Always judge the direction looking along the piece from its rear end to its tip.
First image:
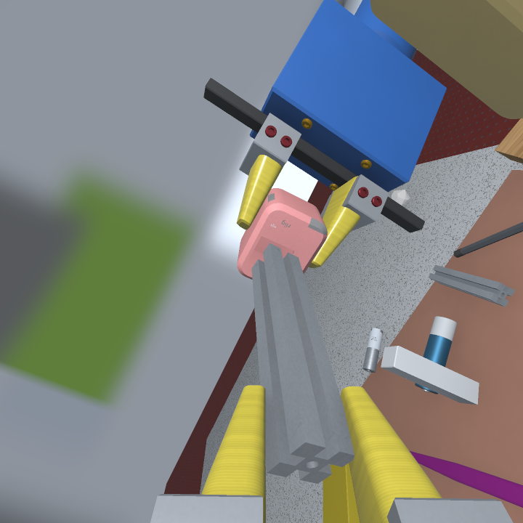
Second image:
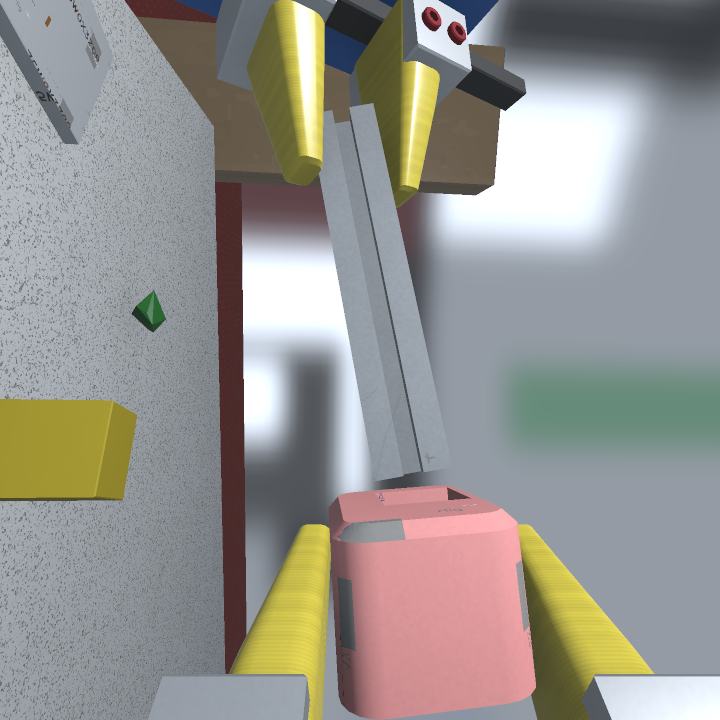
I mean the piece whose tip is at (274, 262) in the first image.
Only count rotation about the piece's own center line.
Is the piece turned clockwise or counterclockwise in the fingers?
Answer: clockwise
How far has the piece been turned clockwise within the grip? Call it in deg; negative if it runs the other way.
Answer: 32
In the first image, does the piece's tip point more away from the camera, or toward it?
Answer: away
